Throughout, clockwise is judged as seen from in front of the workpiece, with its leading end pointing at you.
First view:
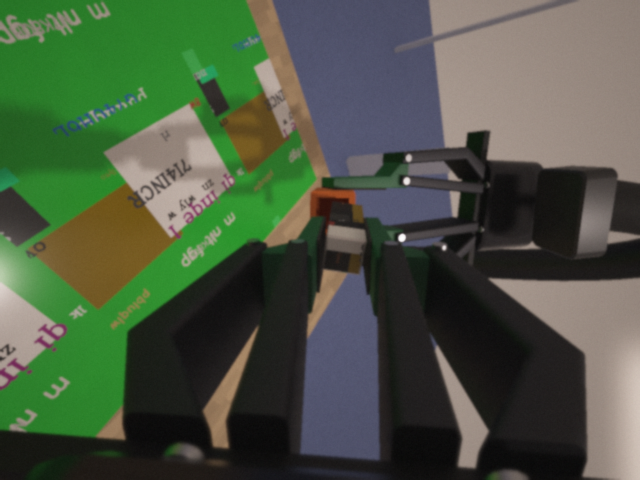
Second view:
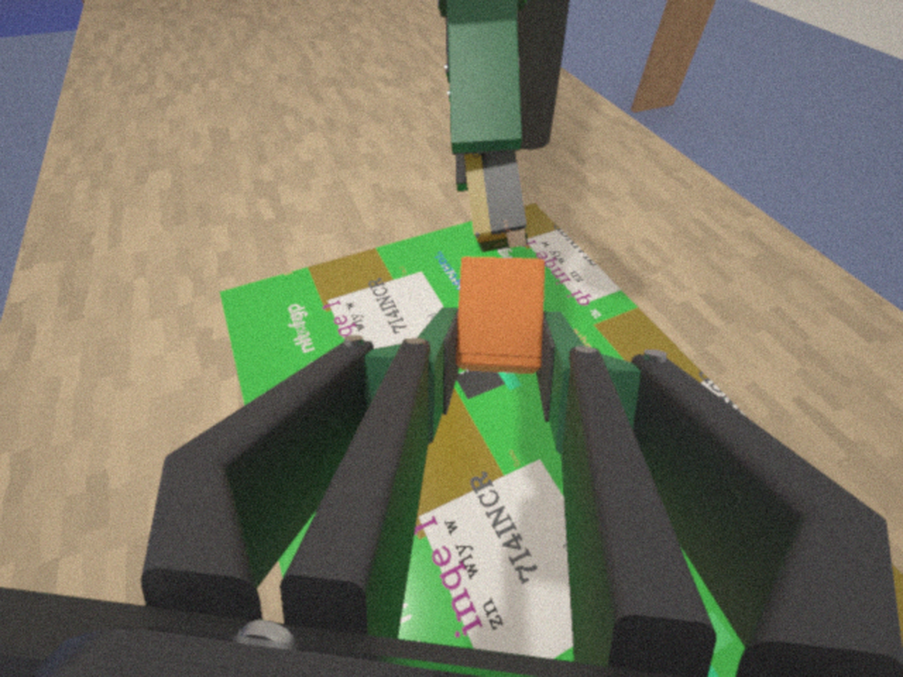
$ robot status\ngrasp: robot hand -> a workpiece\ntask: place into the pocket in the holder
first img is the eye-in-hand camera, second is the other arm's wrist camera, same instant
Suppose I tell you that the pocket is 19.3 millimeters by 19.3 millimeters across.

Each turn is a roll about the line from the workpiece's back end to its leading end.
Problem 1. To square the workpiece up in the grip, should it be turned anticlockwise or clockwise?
Clockwise
